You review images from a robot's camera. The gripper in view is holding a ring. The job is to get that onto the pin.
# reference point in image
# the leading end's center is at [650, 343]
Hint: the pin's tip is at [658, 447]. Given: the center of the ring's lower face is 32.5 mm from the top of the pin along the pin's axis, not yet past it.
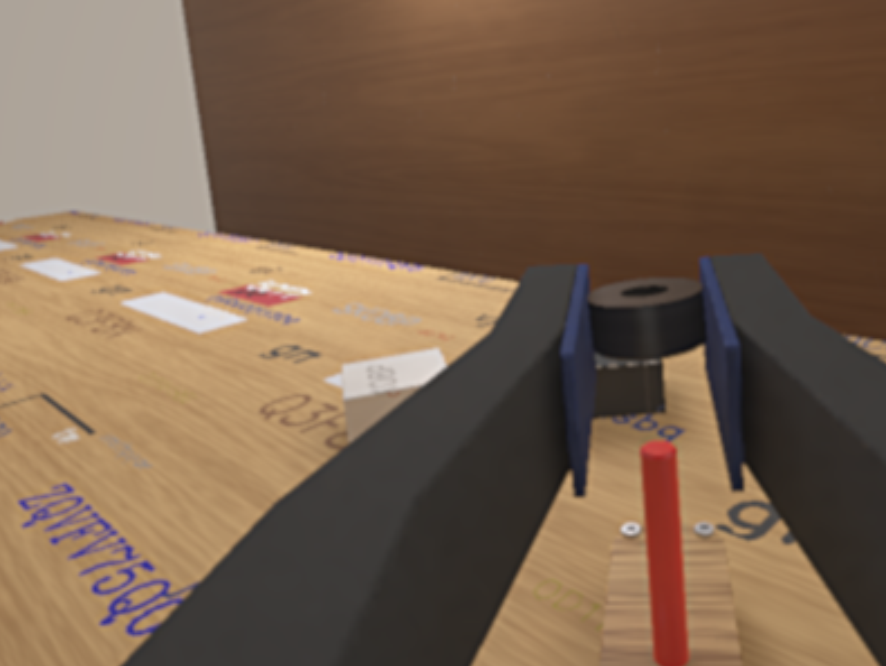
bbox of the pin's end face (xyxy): [642, 440, 673, 455]
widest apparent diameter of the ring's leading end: 115 px
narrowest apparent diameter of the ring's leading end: 34 px
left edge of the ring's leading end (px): [593, 348]
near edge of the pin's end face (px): [658, 455]
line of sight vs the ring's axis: 73 degrees
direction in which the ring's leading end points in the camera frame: [0.12, 0.99, 0.10]
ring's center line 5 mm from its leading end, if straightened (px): [648, 316]
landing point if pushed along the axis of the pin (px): [660, 511]
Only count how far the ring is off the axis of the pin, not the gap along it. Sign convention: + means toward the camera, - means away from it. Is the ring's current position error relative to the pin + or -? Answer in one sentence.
The error is +.
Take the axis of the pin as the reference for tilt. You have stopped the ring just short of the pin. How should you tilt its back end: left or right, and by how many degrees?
Right, 3°
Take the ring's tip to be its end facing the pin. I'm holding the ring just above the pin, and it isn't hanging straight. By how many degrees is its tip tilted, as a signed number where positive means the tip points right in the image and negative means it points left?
3°
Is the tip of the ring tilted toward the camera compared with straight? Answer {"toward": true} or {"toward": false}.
{"toward": true}
